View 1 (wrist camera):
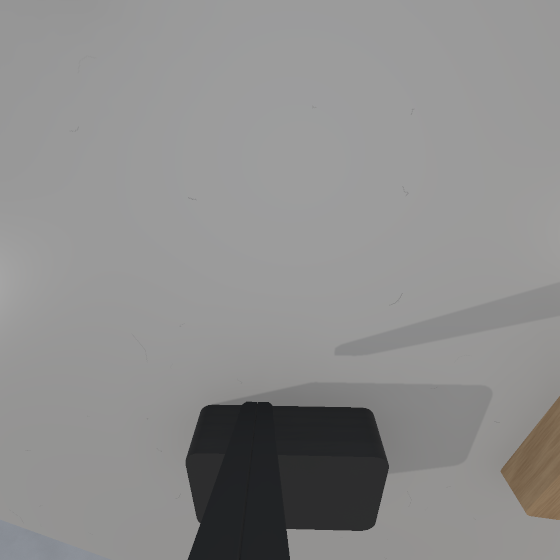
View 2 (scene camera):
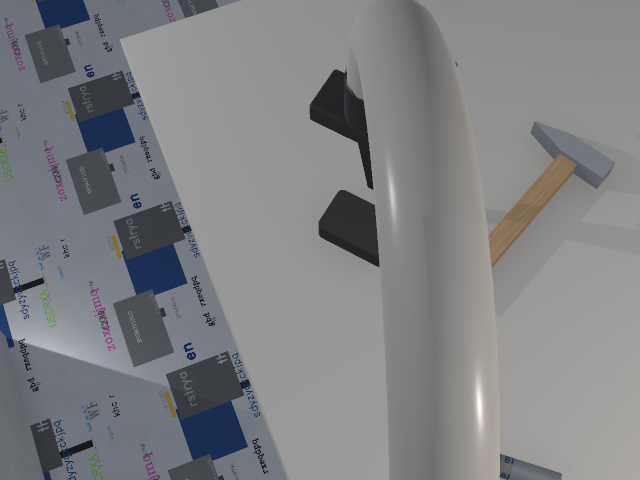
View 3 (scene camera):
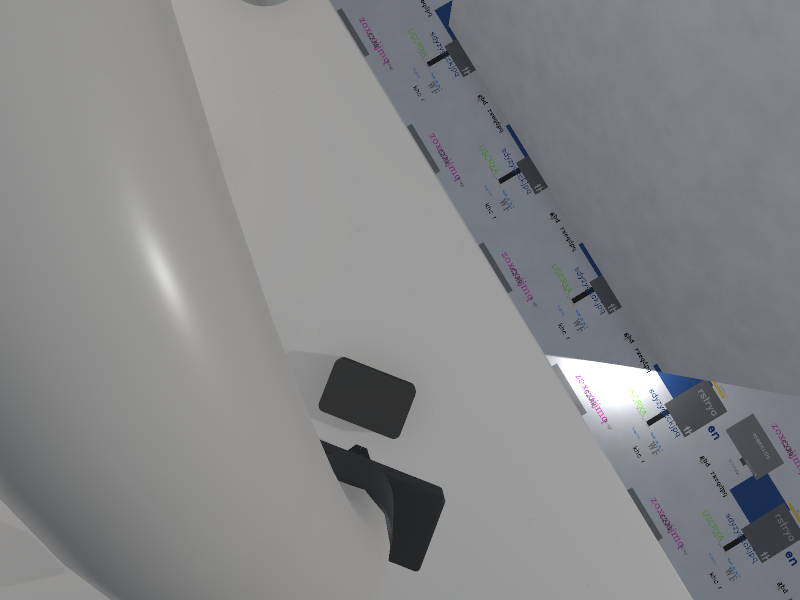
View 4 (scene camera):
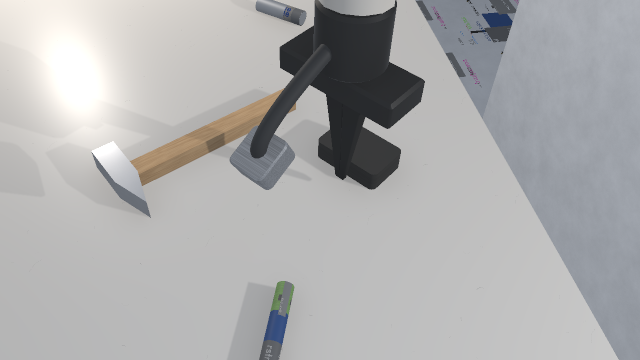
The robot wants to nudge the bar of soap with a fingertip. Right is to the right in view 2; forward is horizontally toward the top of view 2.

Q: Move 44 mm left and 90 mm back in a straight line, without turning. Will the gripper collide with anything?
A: Yes.
